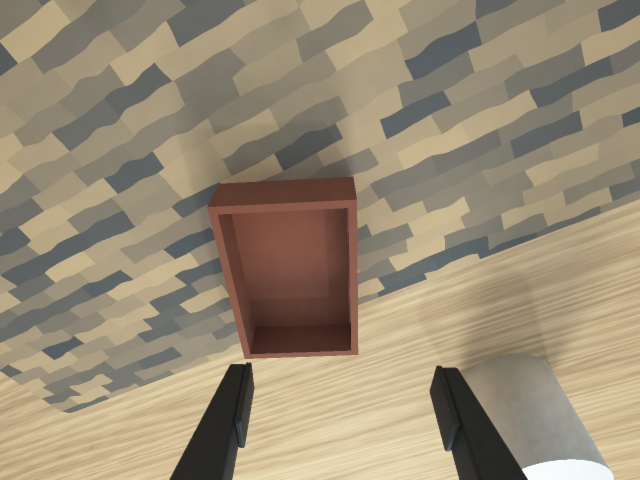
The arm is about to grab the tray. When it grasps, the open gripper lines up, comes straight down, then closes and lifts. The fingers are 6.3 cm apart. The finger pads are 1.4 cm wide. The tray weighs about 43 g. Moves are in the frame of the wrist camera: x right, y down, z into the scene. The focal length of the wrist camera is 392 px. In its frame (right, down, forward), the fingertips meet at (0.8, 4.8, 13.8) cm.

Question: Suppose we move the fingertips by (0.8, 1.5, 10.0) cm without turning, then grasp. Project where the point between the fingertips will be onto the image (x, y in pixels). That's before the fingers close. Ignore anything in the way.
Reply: (346, 343)

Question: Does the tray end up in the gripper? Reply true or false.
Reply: false

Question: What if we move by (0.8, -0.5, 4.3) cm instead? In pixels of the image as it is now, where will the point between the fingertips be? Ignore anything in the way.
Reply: (354, 332)

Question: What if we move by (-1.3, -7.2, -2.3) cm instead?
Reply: (302, 156)

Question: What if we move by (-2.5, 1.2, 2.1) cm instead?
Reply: (277, 387)

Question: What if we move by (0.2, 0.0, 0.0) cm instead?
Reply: (350, 376)
